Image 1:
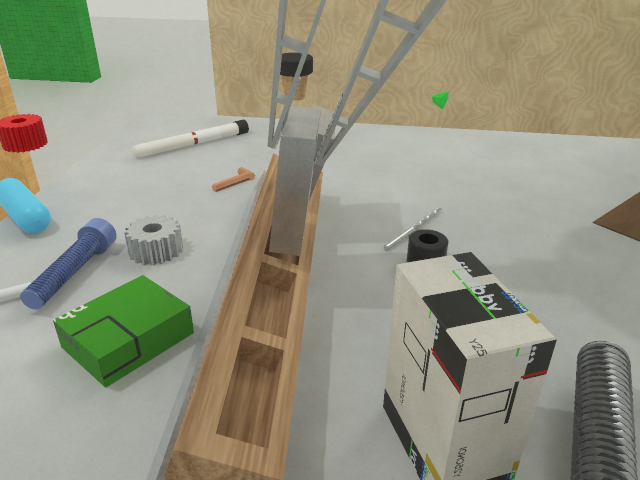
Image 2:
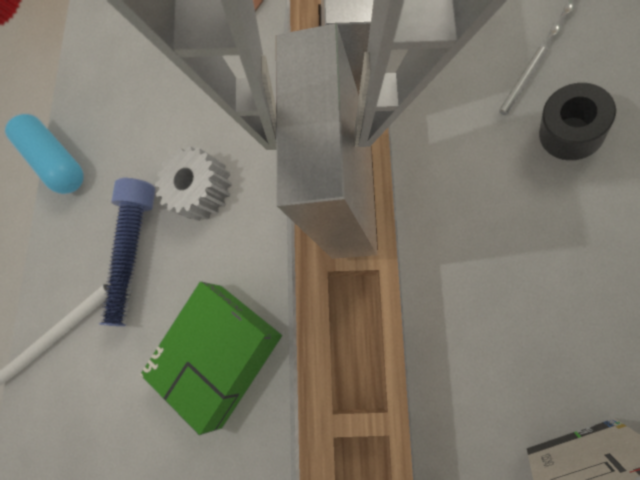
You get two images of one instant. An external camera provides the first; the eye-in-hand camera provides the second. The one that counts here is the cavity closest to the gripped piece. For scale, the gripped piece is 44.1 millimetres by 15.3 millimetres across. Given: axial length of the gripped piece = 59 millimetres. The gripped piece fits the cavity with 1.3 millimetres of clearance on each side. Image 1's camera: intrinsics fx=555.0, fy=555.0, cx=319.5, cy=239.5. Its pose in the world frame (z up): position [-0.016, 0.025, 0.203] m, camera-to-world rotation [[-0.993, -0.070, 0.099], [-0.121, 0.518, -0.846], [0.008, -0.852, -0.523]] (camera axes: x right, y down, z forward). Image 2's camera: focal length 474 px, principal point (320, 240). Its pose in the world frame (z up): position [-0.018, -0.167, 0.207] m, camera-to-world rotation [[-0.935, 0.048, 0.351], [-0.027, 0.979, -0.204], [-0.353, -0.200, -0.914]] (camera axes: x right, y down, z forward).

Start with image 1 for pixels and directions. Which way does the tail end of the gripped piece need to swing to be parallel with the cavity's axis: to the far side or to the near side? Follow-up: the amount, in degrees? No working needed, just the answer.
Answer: 0°
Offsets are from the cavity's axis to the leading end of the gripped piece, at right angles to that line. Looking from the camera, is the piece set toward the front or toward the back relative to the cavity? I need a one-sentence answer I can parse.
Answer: It is set toward the front.
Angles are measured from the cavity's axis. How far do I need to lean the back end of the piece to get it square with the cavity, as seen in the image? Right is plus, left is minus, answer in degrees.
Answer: 13°
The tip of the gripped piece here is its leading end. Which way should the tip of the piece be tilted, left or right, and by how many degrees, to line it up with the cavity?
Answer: Left, 13 degrees
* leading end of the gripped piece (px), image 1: (289, 231)
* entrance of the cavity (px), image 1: (286, 235)
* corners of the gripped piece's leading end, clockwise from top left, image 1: (279, 210), (307, 214), (300, 256), (268, 252)
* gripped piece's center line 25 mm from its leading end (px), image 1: (294, 188)
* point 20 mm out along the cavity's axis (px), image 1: (298, 203)
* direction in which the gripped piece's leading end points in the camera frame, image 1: [-0.13, 0.85, 0.50]
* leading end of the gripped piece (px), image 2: (351, 195)
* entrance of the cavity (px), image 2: (349, 187)
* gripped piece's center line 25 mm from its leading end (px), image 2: (337, 167)
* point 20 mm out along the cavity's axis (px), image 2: (352, 166)
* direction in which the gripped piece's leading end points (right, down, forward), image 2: [0.24, 0.24, 0.94]
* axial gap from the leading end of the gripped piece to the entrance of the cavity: 5 mm
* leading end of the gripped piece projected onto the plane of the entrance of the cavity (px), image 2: (351, 199)
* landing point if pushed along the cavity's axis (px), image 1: (286, 240)
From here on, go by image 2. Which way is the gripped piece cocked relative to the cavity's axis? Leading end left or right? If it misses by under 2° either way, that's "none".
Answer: right
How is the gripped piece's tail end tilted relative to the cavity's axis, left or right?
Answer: left
